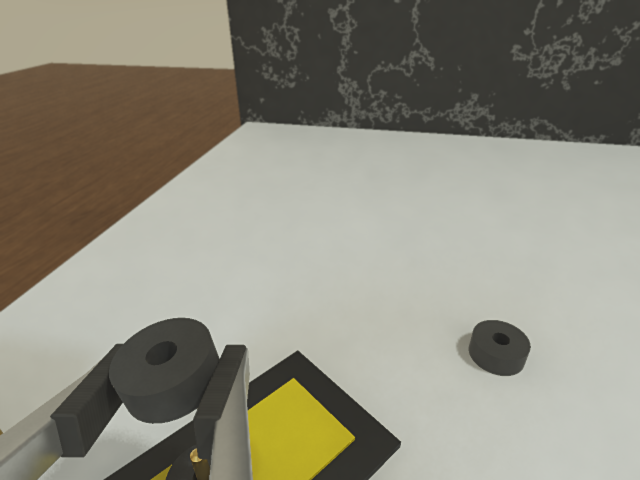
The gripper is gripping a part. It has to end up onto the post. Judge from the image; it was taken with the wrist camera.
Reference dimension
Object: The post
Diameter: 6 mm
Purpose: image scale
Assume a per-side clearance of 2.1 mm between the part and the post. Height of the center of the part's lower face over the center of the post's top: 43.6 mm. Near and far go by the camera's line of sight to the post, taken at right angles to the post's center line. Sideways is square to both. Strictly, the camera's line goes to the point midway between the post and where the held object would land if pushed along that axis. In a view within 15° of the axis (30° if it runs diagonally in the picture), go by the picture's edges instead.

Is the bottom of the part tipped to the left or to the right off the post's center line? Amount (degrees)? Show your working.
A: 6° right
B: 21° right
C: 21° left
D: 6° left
Bottom at [174, 380]
10 mm back along its center line: [165, 361]
If it were straight, that would be at [168, 361]
The difference has a component of 3.2 px to the left
At about 3.26 px/mm, that's 3.2 / 3.26 = 1.0 mm
Its rear end leans asin(1.0 / 10) = 6° that way, so its bottom points to the right
Answer: A
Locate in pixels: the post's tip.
[197, 452]
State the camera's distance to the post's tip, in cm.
19.5 cm
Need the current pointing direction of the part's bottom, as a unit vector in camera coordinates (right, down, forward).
[0.12, 0.83, 0.54]
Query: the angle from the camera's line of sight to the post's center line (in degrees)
34°
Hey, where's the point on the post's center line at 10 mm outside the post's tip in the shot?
[192, 438]
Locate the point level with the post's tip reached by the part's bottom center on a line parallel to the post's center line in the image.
[196, 451]
